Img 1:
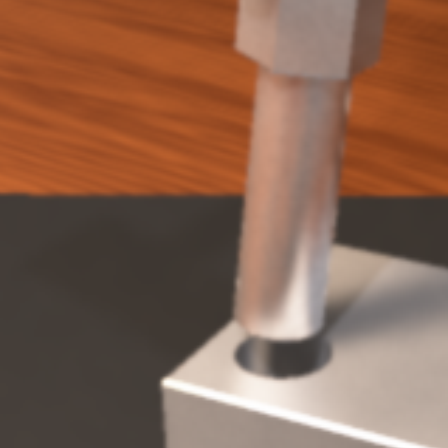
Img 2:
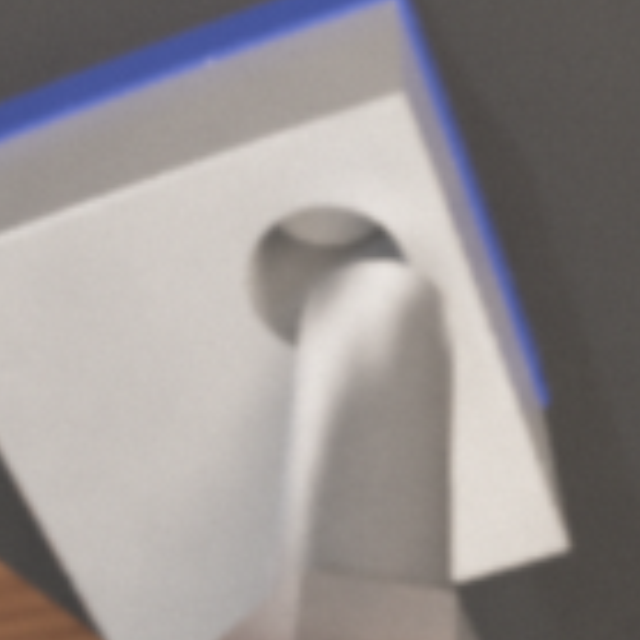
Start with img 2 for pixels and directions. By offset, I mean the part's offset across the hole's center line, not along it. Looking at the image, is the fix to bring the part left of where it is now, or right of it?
The fix is to bring it left.
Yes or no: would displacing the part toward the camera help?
Yes
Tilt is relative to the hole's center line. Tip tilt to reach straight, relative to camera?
7° away from the camera.
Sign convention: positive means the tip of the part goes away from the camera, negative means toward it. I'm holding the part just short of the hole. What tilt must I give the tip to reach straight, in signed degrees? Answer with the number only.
7
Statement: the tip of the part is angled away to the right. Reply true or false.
true
